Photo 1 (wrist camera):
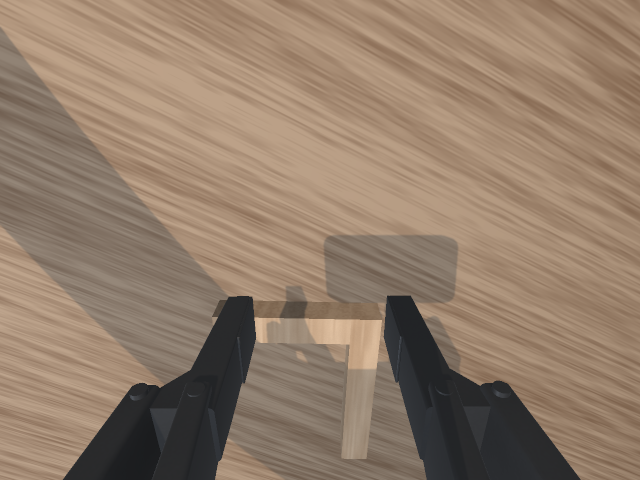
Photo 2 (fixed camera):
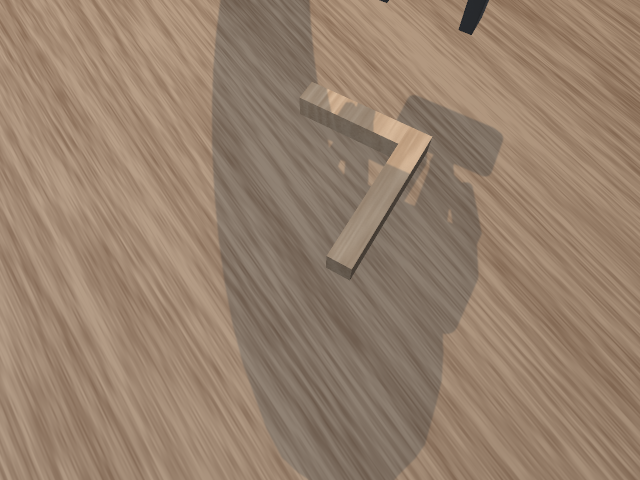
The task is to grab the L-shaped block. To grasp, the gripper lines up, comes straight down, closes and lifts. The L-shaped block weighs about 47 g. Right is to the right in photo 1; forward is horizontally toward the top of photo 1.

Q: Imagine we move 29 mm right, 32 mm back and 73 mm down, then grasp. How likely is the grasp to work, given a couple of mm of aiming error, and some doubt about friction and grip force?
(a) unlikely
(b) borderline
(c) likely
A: a

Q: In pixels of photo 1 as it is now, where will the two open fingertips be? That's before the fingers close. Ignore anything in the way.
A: [323, 291] and [408, 291]

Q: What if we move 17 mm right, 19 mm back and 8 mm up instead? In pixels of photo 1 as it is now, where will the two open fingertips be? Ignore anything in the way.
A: [296, 367] and [426, 366]

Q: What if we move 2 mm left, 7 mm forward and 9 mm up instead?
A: [243, 316] and [384, 315]

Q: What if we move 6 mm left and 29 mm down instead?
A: [252, 282] and [362, 281]

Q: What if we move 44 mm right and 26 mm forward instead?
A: [365, 260] and [505, 259]
